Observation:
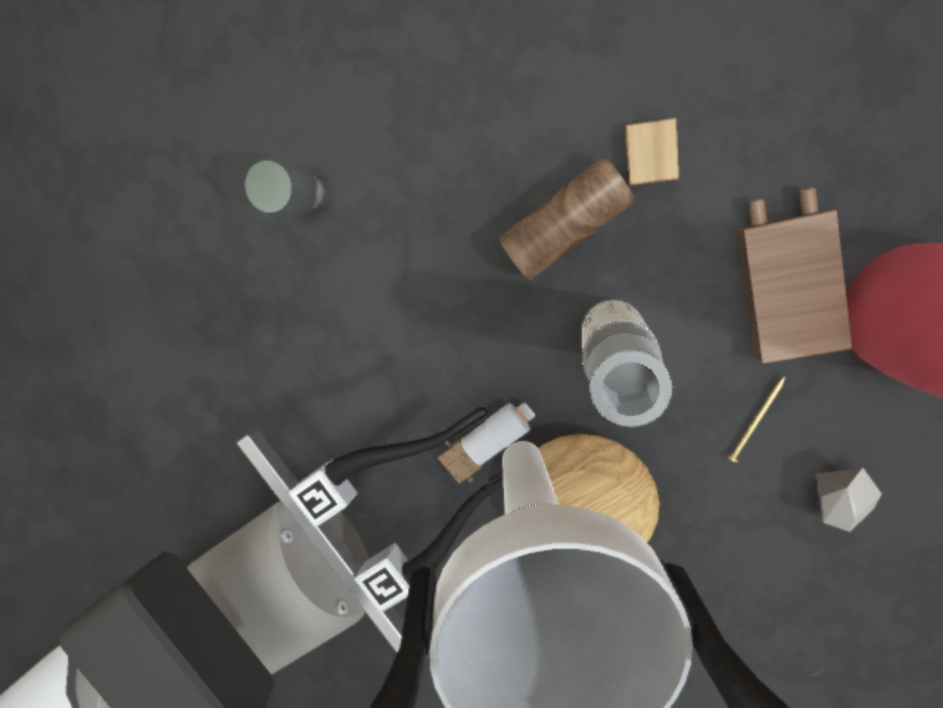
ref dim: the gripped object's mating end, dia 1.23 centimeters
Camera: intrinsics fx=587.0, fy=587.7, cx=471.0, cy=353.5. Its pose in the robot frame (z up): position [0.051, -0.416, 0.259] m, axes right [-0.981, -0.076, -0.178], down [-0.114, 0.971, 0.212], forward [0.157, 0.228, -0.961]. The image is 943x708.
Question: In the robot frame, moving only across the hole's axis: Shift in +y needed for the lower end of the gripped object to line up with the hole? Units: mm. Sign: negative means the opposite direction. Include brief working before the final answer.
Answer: Move right ≈ 28.0 mm, along [-0.99, -0.11, 0.00]
Move away from the camera ≈ -12.4 mm, along [-0.11, 0.99, 0.00]
y: 28.0 × -0.11 + -12.4 × 0.99 = -15.4 mm
Answer: -15.4
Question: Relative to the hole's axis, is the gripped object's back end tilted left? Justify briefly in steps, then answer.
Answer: Leading end at (522, 459)
50 mm back along its center line: (547, 590)
If it were straight, that would be at (494, 572)
The difference has a component of 53.1 px right
At about 5.89 px/mm, that's 53.1 / 5.89 = 9.0 mm
Its back end leans asin(9.0 / 50) = 10° that way, so its leading end points left
Answer: no
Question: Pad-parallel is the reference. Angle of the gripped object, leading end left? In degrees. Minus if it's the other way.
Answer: 0
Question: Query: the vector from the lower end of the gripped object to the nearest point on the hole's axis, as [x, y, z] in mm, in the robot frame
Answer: [-26.5, -15.4, 0.0]
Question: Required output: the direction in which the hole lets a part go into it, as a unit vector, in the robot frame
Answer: [0.00, 0.00, -1.00]
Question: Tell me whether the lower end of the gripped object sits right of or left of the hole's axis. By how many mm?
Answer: left, 28.0 mm
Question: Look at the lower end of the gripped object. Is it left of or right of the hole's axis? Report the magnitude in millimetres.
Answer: left, 28.0 mm
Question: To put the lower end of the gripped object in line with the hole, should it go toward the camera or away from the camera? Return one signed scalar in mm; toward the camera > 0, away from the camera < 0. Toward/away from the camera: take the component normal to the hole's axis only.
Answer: 12.4
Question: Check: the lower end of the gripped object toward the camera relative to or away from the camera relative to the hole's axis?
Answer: away
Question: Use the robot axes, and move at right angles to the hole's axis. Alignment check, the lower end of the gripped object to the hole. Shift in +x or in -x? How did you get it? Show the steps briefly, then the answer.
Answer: Move right ≈ 28.0 mm, along [-0.99, -0.11, 0.00]
Move away from the camera ≈ -12.4 mm, along [-0.11, 0.99, 0.00]
x: 28.0 × -0.99 + -12.4 × -0.11 = -26.4 mm
Answer: -x
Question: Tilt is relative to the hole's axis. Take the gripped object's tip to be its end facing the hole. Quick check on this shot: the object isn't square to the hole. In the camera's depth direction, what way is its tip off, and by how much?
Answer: Toward the camera, 4°
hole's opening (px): (630, 389)
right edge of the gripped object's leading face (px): (541, 458)
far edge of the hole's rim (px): (630, 415)
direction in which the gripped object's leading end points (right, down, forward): [0.00, -0.28, 0.96]
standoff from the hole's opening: 22.7 mm
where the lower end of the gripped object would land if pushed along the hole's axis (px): (529, 428)
